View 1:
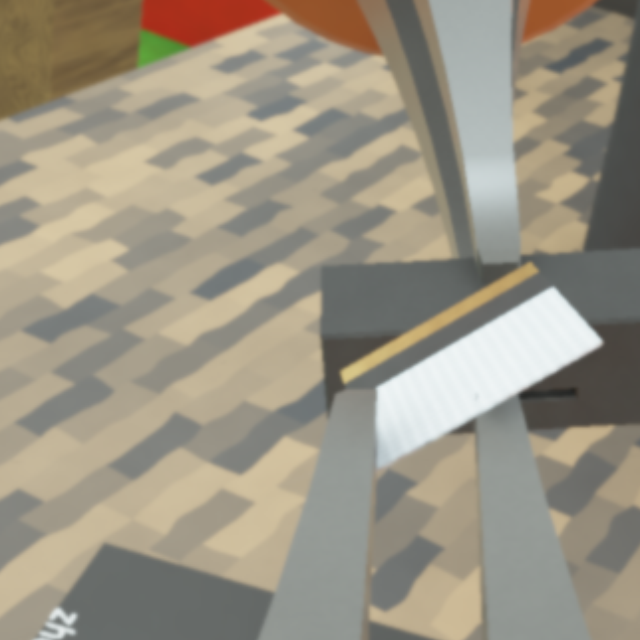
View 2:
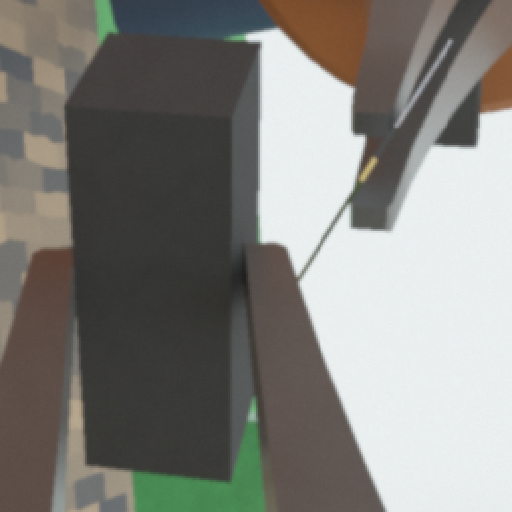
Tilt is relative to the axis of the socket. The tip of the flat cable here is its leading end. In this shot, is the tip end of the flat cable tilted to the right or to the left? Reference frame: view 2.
It's tilted to the left.
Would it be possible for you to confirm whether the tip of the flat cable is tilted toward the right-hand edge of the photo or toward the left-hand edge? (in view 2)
It is tilted toward the left-hand edge.
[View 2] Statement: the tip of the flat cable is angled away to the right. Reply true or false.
false
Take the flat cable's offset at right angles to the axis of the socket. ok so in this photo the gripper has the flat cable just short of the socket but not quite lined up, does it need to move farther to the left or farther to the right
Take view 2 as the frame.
farther to the left
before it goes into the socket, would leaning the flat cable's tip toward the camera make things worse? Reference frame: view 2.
no
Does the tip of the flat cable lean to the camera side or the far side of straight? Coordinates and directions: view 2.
It leans to the far side, by 10.1°.
